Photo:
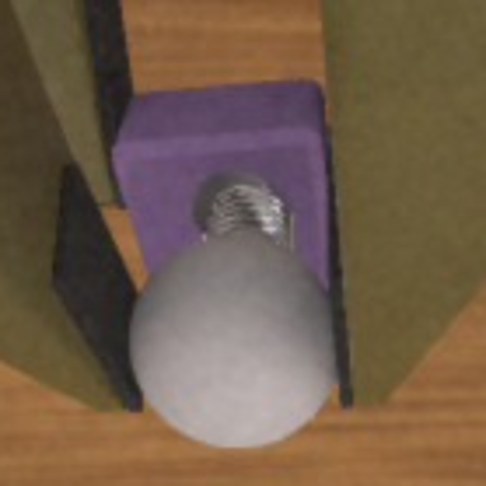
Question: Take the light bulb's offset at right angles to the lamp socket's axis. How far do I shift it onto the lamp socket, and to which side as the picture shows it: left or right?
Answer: 2.2 mm to the left
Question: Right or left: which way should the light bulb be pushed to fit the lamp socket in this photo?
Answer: It should be pushed to the left.
